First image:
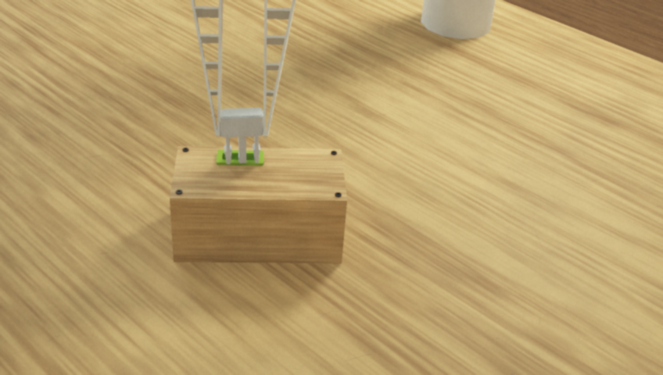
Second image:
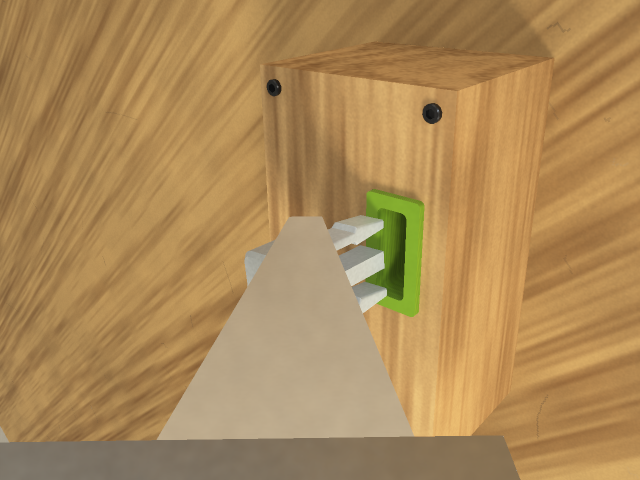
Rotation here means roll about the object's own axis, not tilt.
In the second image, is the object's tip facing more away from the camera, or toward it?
away
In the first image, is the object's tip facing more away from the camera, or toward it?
away
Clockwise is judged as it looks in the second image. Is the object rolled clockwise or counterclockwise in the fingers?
counterclockwise
